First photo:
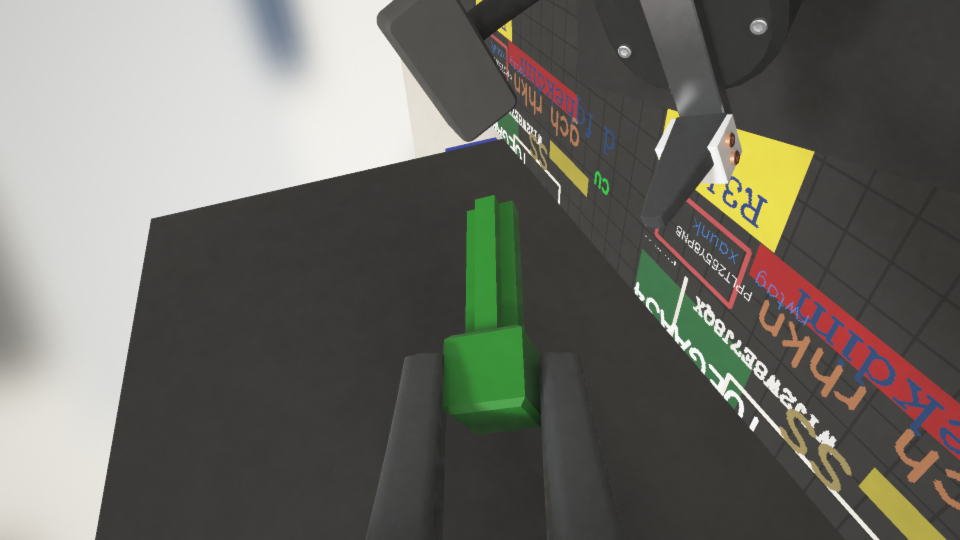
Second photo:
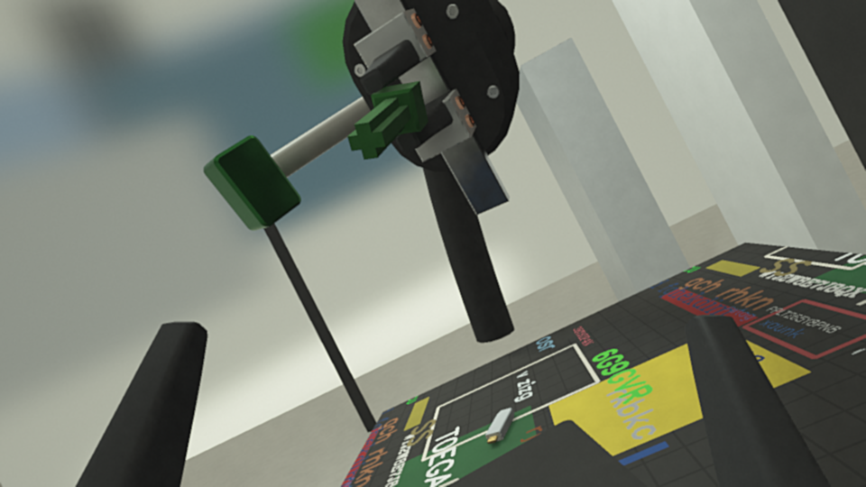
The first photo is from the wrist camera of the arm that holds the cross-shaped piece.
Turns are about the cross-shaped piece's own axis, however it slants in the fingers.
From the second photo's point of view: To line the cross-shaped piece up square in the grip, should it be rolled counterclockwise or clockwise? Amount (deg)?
Counterclockwise, 19°

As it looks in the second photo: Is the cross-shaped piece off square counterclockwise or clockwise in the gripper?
Clockwise
